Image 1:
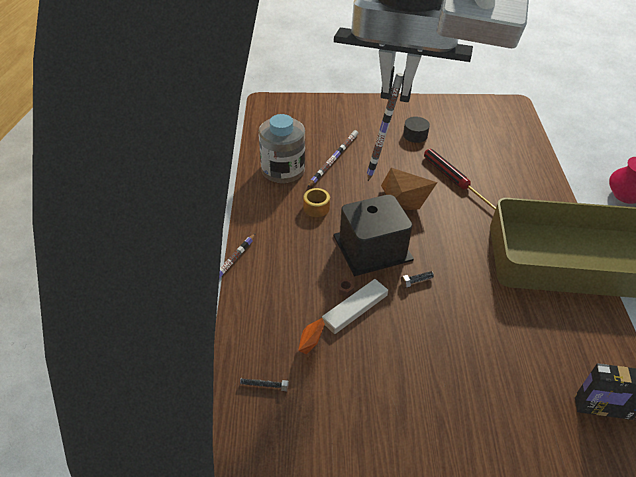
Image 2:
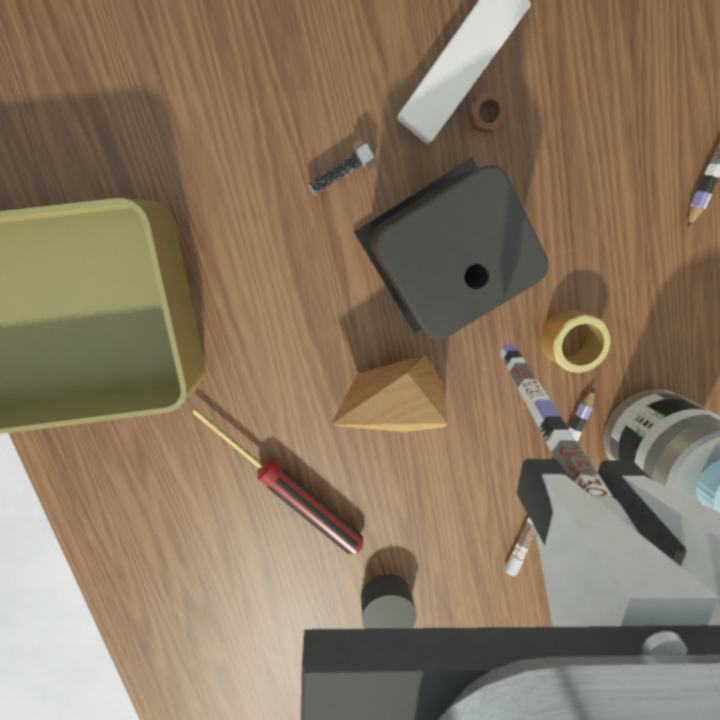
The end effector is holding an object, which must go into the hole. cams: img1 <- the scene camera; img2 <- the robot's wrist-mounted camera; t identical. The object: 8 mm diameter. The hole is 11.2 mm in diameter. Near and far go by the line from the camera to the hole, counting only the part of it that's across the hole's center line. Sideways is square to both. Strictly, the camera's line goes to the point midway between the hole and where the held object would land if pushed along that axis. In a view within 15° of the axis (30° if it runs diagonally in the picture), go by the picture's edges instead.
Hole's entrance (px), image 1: (372, 209)
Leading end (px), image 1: (368, 181)
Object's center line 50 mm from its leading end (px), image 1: (379, 143)
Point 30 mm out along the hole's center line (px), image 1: (374, 188)
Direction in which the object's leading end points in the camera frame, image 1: [-0.17, 0.69, 0.70]
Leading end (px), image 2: (504, 345)
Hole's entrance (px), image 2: (476, 276)
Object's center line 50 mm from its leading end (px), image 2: (530, 389)
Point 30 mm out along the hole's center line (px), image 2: (498, 285)
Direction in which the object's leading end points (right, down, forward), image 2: [0.08, -0.33, 0.94]
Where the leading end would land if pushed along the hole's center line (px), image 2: (494, 337)
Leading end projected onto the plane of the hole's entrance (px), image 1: (367, 191)

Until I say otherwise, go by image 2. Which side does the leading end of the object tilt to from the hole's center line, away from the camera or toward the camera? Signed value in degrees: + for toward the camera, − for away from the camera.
-6

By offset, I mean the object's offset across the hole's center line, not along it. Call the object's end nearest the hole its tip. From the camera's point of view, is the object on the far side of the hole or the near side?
The far side

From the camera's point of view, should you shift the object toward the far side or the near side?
The near side

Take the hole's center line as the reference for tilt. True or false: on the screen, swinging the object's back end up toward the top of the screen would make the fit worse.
False

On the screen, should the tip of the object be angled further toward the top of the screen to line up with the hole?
No
